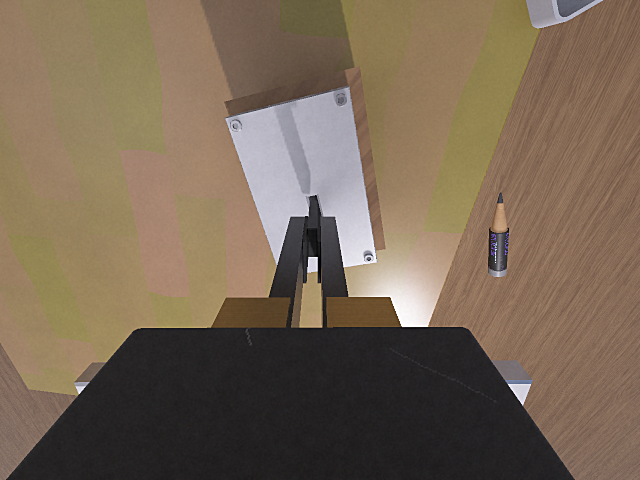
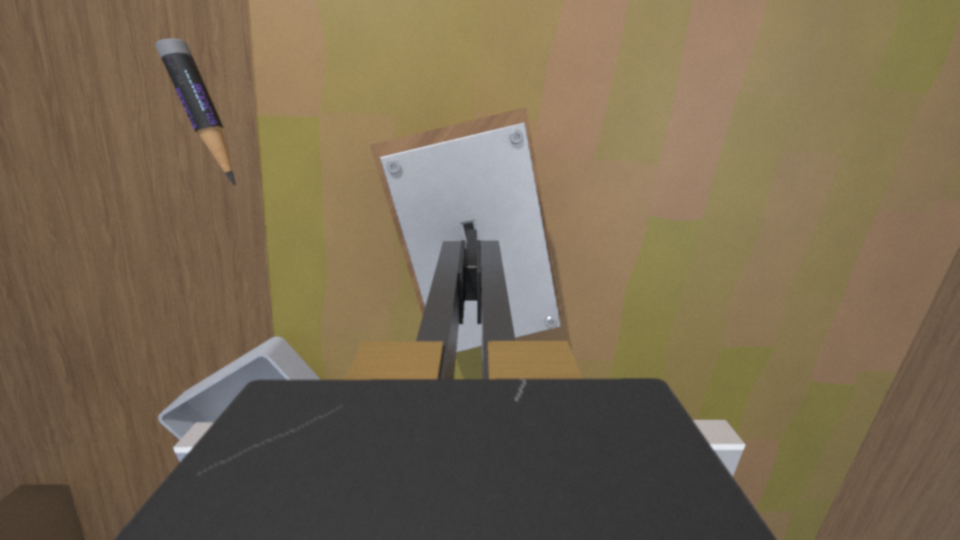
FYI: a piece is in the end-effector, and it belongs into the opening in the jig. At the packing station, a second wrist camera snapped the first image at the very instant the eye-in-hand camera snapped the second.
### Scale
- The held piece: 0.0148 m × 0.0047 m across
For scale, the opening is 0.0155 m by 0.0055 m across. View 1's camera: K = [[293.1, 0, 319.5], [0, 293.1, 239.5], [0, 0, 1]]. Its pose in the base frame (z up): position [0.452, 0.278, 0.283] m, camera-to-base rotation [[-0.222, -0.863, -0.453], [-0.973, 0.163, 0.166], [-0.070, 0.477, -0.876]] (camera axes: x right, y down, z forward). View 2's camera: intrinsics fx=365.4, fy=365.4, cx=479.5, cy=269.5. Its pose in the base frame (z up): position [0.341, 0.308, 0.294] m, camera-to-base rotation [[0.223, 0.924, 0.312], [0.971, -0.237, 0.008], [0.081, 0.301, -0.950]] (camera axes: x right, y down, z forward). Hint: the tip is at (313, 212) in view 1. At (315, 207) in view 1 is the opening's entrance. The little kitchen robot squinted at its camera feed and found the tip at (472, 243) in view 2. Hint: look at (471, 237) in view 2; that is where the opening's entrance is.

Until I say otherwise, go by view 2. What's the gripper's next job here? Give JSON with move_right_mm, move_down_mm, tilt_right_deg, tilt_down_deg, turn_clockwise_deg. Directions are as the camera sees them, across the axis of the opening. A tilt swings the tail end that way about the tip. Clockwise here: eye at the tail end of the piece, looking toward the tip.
{"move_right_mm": 0.0, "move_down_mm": -0.9, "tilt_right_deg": 4, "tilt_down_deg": -6, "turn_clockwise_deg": -13}
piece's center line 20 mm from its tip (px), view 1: (313, 223)
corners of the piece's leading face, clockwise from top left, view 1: (310, 201), (316, 201), (316, 222), (310, 222)
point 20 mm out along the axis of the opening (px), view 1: (312, 220)
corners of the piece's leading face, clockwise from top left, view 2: (468, 230), (476, 230), (476, 256), (468, 256)
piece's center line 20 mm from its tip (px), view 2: (471, 258)
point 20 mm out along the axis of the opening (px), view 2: (473, 247)
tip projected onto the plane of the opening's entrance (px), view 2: (471, 239)
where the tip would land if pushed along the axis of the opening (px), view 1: (315, 206)
